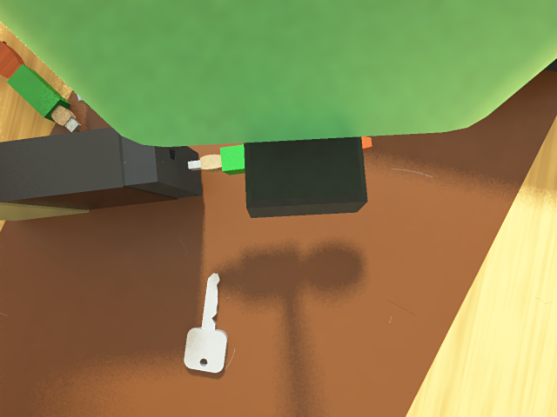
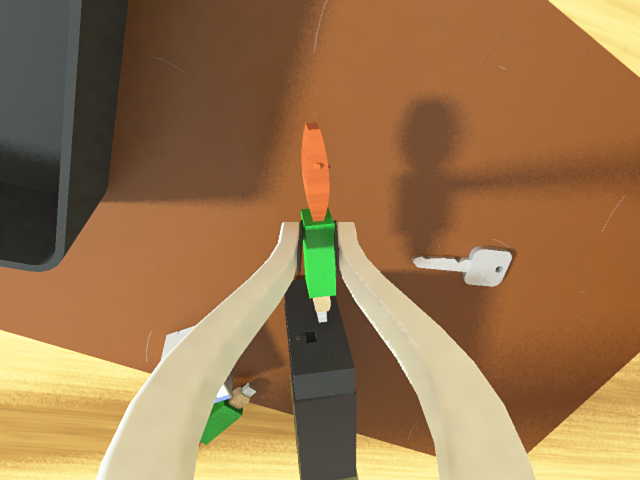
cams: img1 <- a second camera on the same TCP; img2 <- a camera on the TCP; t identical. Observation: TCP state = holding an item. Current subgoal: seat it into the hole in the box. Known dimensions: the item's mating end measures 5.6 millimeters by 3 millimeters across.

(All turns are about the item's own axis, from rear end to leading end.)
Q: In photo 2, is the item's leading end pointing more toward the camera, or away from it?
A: away

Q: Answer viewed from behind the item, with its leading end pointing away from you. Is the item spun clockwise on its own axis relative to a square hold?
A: no

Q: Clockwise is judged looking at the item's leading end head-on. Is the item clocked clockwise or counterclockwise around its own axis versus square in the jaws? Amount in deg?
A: clockwise, 8°
